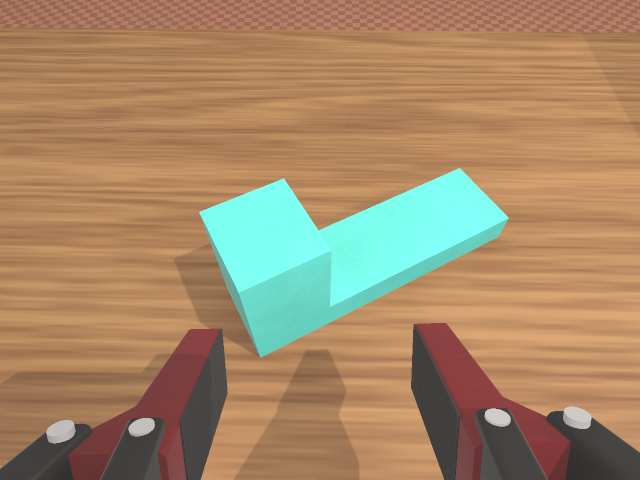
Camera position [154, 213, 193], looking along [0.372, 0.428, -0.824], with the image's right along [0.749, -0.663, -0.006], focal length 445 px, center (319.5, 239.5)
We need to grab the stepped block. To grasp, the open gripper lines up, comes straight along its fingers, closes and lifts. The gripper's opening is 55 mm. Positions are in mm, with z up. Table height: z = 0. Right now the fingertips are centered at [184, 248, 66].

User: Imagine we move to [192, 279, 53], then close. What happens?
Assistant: A finger catches its edge, and pushes it aside.

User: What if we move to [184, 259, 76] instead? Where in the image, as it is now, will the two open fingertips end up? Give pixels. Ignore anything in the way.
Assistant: [196, 320] and [388, 315]

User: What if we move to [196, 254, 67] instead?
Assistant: [245, 319] and [423, 315]

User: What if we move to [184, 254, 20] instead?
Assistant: [237, 390] and [380, 386]

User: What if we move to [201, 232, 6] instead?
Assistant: [309, 411] and [445, 408]
